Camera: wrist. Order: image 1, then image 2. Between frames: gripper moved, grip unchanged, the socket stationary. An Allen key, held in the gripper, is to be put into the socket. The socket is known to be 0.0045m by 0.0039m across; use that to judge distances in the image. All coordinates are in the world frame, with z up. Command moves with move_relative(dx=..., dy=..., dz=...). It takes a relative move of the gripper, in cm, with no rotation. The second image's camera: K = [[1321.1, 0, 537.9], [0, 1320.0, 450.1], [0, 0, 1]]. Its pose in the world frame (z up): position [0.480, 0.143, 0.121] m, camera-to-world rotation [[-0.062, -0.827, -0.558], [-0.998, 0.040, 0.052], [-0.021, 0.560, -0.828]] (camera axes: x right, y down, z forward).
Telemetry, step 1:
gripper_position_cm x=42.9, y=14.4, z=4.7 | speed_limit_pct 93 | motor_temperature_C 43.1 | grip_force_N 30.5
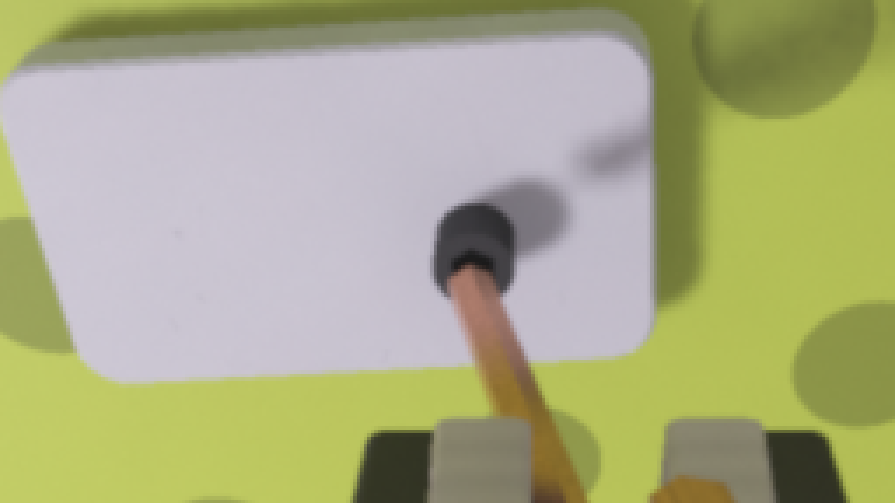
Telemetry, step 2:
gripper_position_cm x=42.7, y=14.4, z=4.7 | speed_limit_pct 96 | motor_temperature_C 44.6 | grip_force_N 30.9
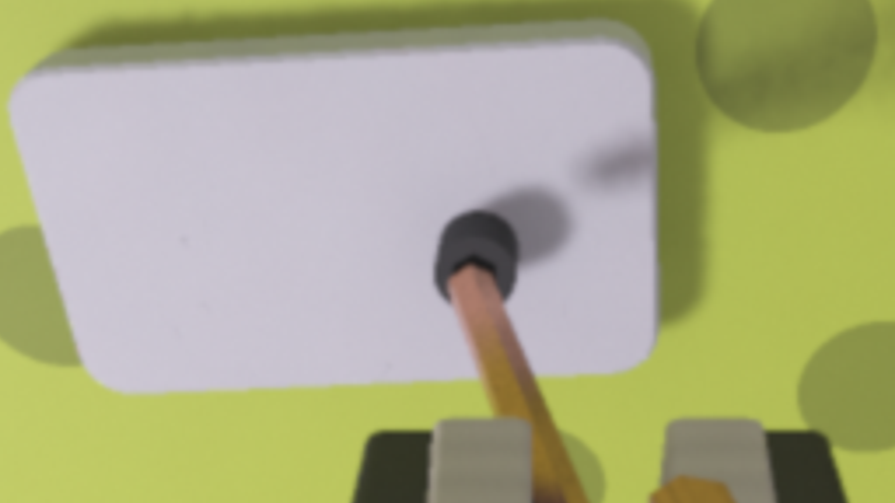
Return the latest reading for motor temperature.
44.6 C

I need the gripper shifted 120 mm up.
move_relative(dx=0.0, dy=0.0, dz=12.0)

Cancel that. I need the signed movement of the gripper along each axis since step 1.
x=-0.2, y=0.0, z=0.0
